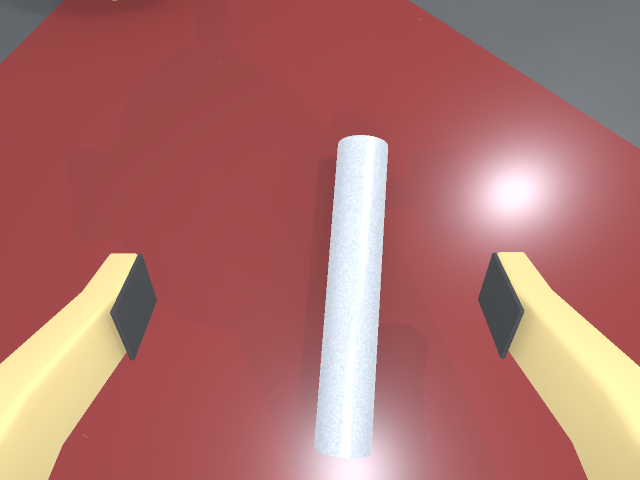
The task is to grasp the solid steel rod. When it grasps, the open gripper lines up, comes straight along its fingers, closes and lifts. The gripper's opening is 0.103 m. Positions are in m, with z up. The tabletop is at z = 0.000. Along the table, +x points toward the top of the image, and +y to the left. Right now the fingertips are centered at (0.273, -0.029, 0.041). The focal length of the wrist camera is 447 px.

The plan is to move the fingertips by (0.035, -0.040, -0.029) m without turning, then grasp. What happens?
It swings in the fingers, since they grip too far from its center of mass.

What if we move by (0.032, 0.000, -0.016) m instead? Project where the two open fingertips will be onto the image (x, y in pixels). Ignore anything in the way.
(173, 194) and (461, 194)
